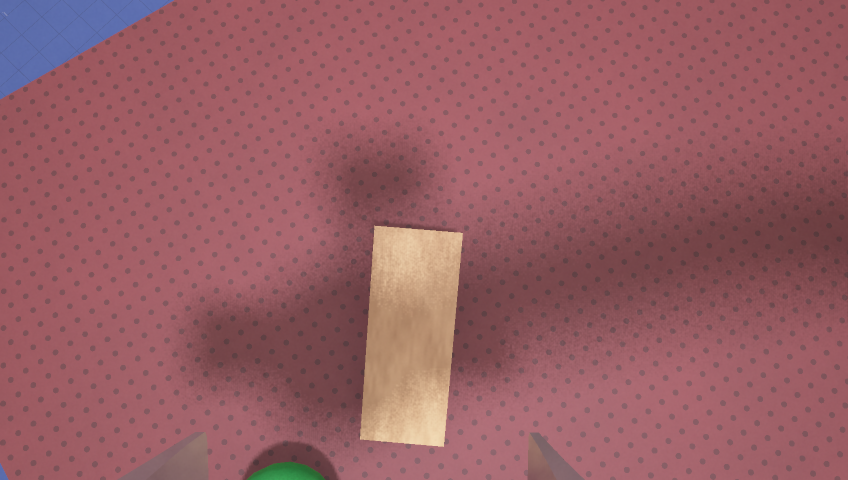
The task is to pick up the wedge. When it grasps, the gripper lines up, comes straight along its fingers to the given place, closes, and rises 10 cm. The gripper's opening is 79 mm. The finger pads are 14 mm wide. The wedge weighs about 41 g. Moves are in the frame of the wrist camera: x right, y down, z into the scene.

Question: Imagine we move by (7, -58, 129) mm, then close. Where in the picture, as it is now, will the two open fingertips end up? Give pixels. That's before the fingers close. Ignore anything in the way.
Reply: (324, 230) and (495, 230)

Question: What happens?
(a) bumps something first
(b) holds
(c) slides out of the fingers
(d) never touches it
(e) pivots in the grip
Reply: b

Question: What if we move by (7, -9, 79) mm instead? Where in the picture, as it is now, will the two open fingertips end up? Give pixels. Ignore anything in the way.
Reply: (302, 357) and (510, 358)

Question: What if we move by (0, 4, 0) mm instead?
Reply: (207, 472) and (528, 472)
